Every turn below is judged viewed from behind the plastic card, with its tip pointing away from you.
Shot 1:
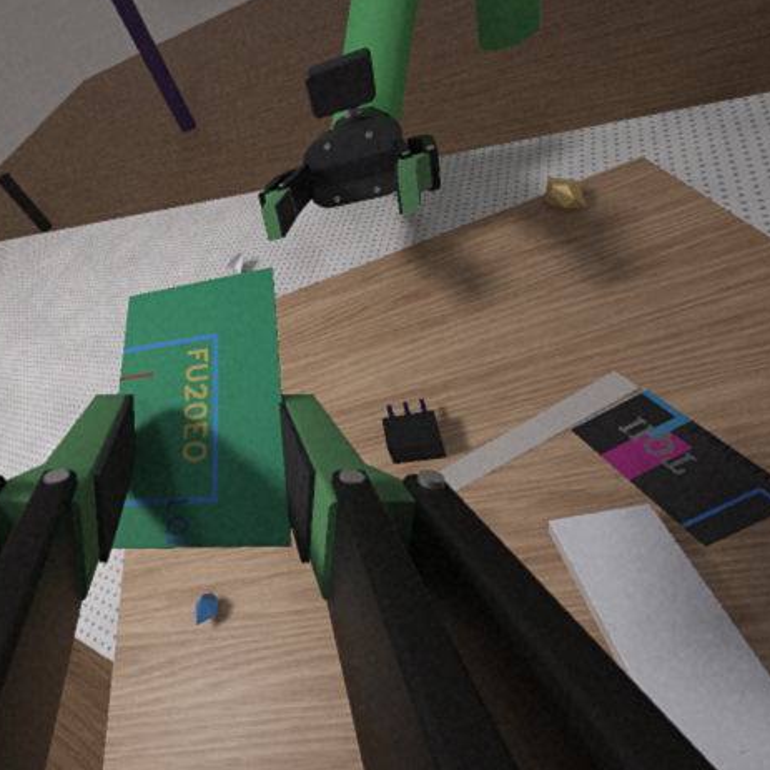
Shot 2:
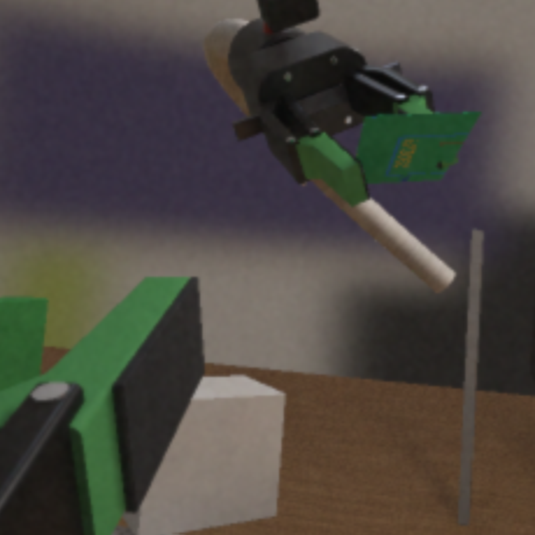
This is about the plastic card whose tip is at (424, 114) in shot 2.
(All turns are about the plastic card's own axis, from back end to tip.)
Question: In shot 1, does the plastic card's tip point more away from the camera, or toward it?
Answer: away

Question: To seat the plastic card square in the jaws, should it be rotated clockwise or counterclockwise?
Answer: clockwise
